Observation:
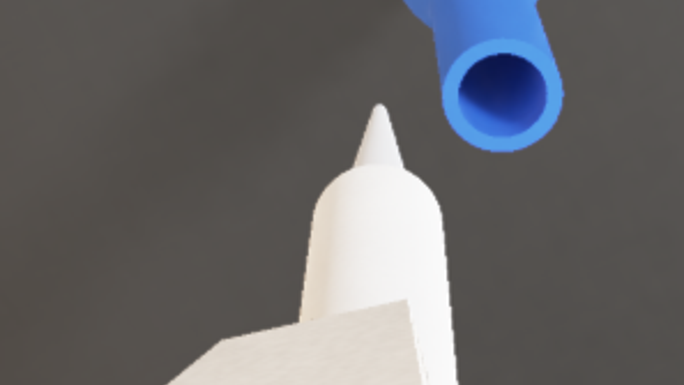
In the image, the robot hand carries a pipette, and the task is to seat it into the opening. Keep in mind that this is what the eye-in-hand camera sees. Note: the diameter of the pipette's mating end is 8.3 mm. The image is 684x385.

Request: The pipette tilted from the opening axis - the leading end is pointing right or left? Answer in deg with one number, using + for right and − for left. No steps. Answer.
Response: 0
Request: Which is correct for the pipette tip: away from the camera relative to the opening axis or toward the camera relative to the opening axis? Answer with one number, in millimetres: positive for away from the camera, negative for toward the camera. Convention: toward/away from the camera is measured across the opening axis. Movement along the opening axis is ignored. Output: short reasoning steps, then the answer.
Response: Leading end at [379, 111], opening at [502, 95]
Gap along the axis ≈ 6.3 mm
Pushed straight in, it lands at [379, 93]
Its miss has a component of 18.6 px toward the camera
Scale that way ≈ 7.3 px/mm
Offset = 18.6 / 7.3 = 2.5 mm
Answer: -2.5
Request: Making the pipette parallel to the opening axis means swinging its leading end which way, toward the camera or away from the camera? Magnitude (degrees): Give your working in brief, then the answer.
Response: If it were straight, the pipette would be seen about 22° from end-on
It's seen about 17° from end-on
Its tail end leans 22 - 17 = 5° toward the camera, so its leading end points away from the camera
Answer: Toward, 5°
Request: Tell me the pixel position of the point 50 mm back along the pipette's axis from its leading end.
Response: [376, 268]
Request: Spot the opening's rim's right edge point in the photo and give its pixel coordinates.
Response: [547, 89]
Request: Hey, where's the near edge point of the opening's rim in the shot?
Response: [497, 53]
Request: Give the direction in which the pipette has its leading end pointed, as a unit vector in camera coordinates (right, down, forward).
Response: [0.02, -0.15, 0.99]
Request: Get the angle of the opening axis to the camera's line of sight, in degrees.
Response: 22°
